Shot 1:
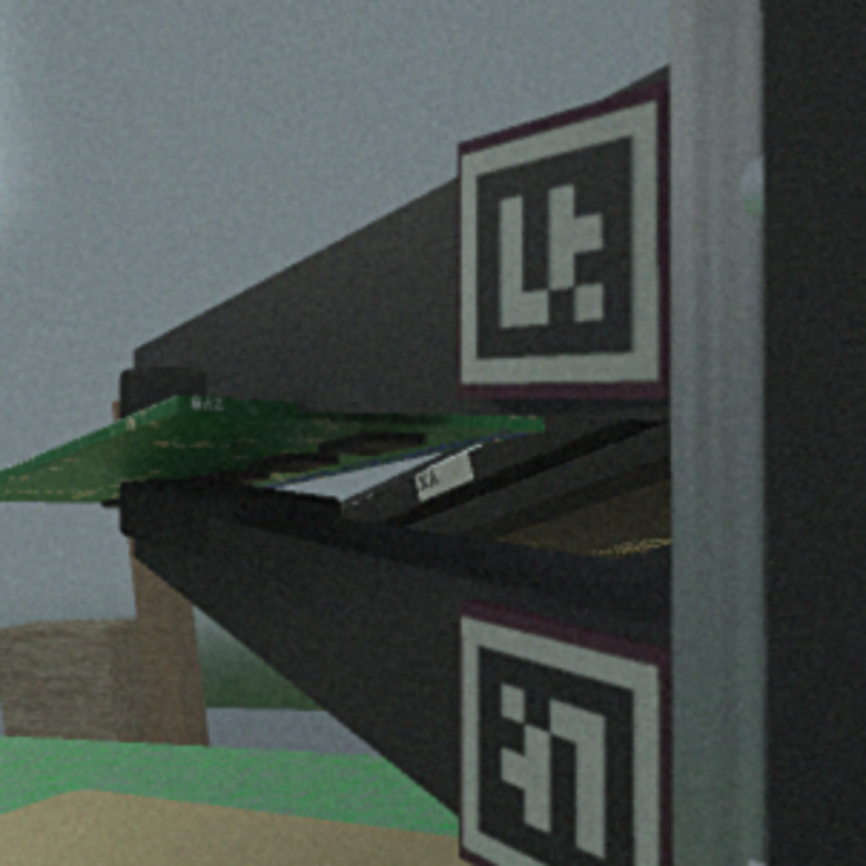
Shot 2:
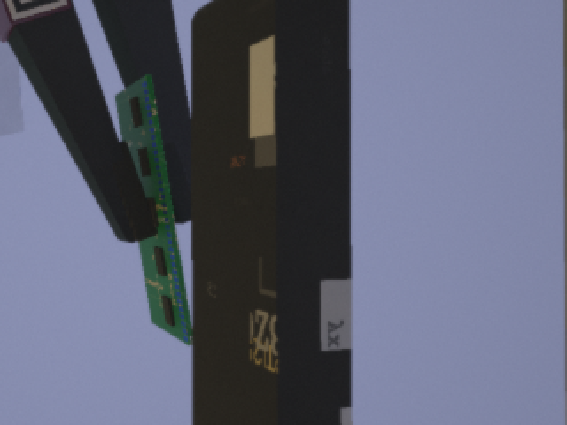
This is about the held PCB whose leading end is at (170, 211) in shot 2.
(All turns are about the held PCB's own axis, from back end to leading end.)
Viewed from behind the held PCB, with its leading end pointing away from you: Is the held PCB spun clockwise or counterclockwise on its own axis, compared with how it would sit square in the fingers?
counterclockwise

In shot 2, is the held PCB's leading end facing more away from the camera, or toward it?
toward
